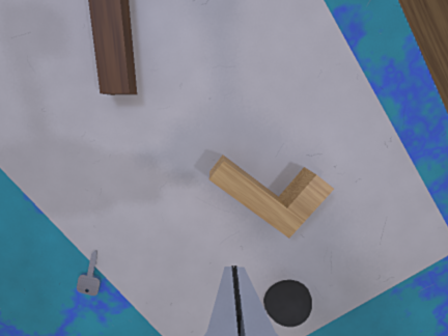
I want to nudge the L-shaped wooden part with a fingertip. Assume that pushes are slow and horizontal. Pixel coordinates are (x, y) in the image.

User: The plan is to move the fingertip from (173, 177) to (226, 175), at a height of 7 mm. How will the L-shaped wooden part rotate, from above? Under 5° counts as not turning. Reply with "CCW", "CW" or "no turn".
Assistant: CW

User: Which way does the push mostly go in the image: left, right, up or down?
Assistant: right
